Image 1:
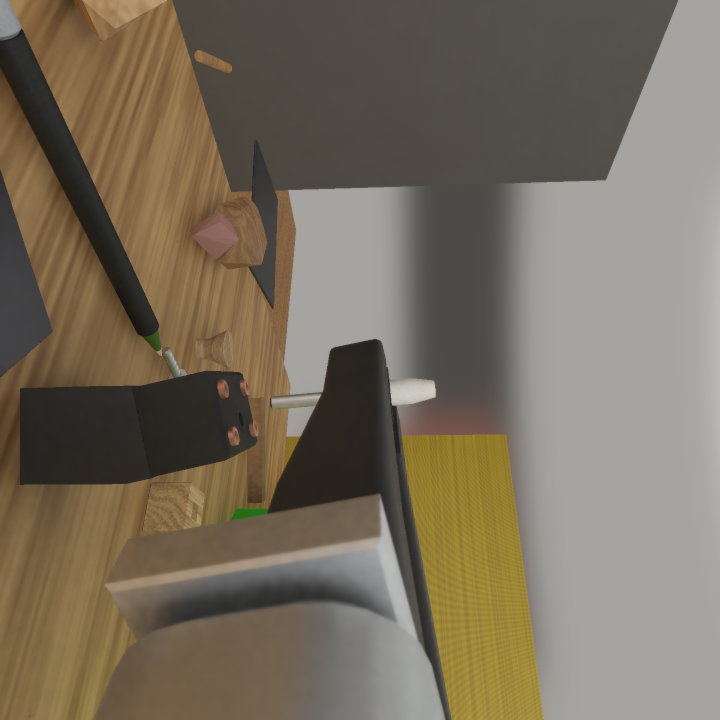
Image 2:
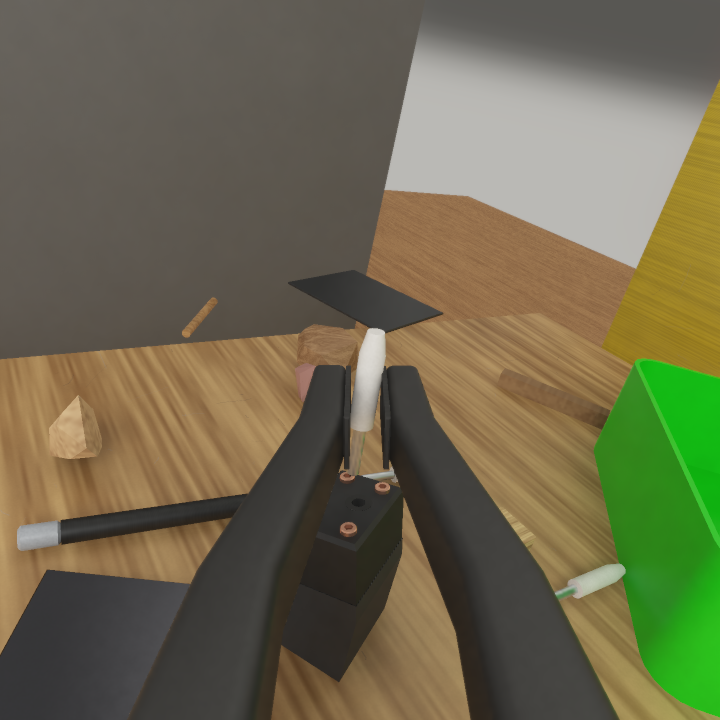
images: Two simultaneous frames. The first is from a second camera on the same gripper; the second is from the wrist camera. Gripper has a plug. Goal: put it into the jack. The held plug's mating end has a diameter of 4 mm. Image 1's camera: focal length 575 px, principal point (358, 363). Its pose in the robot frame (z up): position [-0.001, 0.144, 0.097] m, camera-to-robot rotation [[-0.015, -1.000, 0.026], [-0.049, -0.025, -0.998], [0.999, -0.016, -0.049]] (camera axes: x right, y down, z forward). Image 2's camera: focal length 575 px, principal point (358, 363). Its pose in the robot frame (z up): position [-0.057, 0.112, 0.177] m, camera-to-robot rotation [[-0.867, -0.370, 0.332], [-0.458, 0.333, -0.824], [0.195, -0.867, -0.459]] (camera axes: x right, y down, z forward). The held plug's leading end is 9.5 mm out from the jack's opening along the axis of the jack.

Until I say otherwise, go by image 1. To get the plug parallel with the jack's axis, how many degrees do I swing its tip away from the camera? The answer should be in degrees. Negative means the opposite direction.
1

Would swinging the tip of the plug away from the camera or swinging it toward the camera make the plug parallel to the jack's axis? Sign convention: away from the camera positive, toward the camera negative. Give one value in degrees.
1

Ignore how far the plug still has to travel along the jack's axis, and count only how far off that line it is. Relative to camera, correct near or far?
Near
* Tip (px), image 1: (270, 403)
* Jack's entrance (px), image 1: (240, 419)
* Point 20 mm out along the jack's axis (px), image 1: (306, 404)
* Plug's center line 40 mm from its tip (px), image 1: (405, 391)
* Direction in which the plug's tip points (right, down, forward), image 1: [-1.00, 0.09, 0.02]
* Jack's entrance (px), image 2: (358, 502)
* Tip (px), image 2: (352, 473)
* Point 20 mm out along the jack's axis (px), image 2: (359, 448)
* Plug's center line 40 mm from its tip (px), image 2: (371, 359)
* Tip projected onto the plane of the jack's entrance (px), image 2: (352, 498)
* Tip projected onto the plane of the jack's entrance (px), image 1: (239, 410)
